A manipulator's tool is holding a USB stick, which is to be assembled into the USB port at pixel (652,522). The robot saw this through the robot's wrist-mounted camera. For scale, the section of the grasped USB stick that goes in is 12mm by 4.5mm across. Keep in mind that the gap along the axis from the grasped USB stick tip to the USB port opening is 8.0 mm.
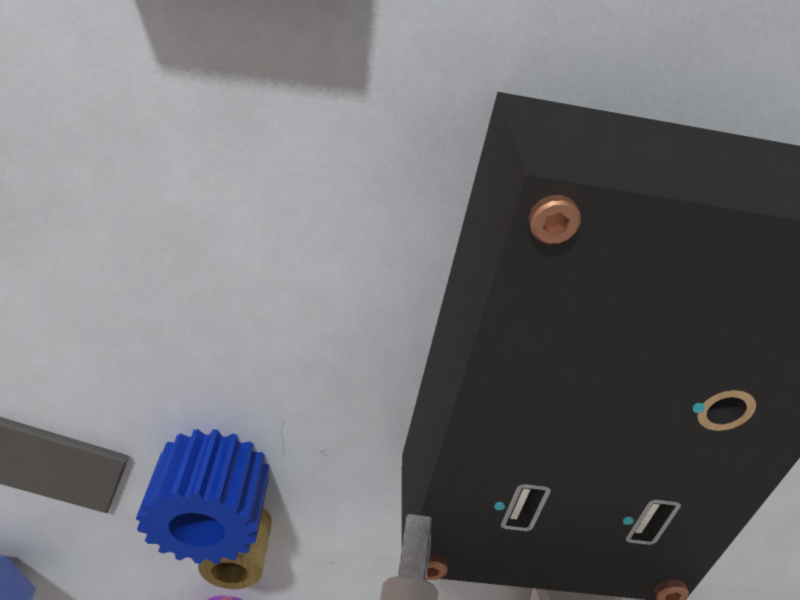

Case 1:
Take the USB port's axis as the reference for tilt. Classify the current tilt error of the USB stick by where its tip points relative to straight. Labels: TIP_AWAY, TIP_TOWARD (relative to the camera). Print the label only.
TIP_TOWARD
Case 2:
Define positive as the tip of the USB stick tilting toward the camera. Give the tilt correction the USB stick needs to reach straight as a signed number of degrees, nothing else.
-6
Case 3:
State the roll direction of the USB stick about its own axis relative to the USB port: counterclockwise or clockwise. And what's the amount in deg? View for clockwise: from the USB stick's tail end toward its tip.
10 degrees counterclockwise
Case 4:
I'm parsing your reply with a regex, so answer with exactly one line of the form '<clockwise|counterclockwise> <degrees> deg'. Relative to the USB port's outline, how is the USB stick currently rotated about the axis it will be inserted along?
counterclockwise 10 deg
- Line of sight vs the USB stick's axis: 63 degrees
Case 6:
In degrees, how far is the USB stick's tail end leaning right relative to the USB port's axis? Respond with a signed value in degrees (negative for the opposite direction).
-9
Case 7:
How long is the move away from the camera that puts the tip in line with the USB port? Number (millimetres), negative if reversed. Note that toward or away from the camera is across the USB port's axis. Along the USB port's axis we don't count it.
19.7
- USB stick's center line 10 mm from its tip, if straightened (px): (420, 581)
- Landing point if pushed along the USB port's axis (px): (418, 494)
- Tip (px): (419, 530)
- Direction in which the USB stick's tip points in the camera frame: [0.14, -0.69, 0.71]
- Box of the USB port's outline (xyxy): [629, 502, 676, 541]
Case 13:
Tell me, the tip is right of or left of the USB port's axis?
Left
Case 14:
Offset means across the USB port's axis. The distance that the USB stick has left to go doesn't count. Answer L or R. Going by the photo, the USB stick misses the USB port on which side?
L
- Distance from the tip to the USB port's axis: 48.0 mm
